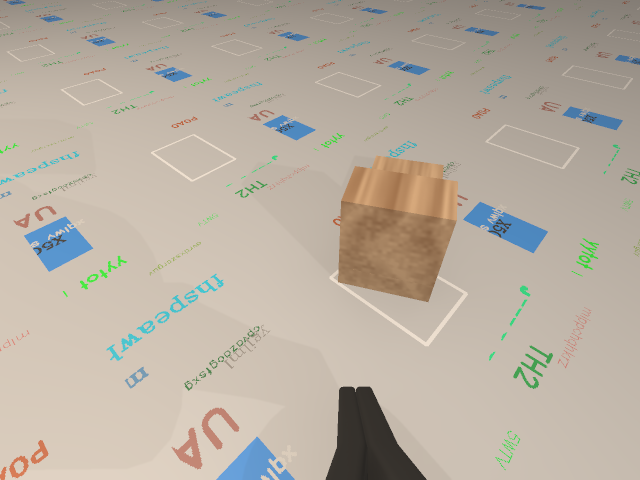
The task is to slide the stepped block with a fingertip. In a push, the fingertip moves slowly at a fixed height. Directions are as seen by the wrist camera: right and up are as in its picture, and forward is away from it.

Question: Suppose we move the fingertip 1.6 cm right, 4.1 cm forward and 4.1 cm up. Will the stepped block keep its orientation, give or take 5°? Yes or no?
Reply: Yes
